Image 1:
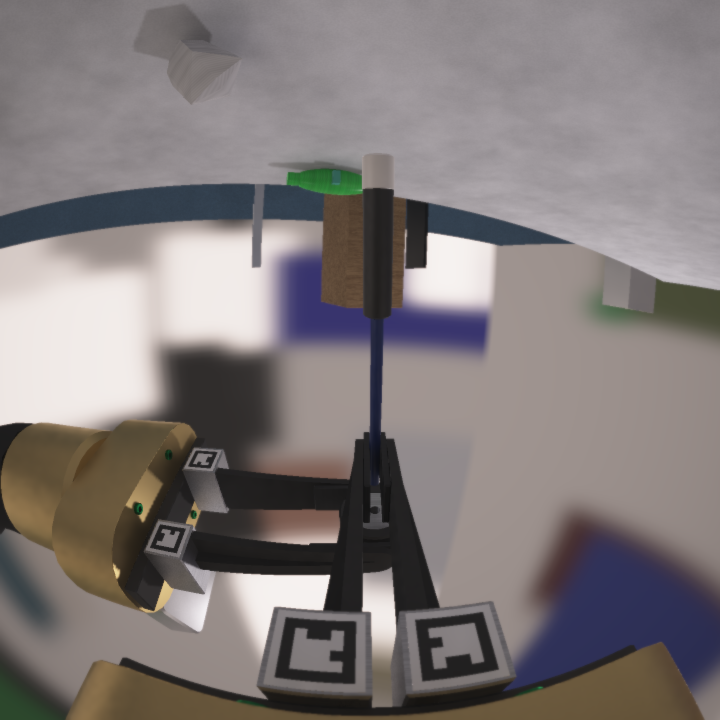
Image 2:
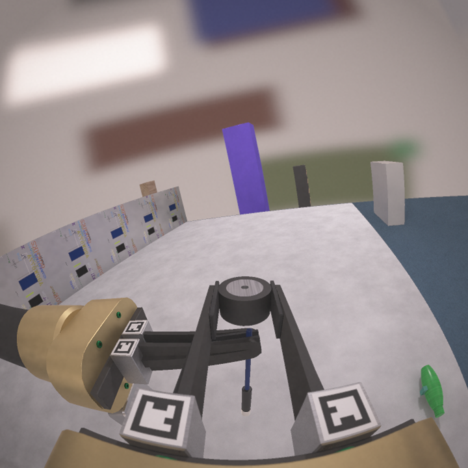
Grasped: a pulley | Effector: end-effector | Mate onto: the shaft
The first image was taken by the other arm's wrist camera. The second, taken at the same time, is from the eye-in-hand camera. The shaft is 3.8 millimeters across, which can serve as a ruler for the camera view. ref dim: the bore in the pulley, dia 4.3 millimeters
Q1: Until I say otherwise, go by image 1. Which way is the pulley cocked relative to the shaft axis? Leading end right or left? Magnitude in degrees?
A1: 1.5° left

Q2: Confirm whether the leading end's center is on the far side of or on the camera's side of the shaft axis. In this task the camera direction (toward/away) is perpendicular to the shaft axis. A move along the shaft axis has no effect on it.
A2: Camera's side

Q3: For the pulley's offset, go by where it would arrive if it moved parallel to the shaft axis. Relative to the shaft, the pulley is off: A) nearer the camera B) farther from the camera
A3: A
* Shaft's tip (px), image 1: (374,483)
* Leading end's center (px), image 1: (374,510)
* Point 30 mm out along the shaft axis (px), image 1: (372,528)
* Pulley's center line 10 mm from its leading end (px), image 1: (375,524)
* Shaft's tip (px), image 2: (249,329)
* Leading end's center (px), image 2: (244,311)
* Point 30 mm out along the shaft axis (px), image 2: (250,287)
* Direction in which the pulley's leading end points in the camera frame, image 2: [0.02, 0.97, 0.25]
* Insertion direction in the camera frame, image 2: [0.00, 0.96, 0.27]
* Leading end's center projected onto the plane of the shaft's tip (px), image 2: (244,328)
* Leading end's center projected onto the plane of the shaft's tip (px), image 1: (375,488)
